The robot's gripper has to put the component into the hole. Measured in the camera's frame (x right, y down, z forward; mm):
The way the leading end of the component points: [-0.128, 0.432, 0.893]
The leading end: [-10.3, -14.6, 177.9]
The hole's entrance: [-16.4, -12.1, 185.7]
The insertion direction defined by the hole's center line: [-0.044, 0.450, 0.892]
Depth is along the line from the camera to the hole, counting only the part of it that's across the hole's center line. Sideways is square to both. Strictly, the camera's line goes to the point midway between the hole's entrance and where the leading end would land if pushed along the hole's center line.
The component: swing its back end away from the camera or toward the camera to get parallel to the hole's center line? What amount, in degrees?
away, 1 deg

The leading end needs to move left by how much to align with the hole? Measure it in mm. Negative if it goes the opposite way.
5.6

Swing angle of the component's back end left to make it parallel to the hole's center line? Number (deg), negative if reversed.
5

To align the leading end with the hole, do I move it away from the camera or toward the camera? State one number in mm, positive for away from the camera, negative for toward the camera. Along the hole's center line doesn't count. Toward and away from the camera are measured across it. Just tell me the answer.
1.6
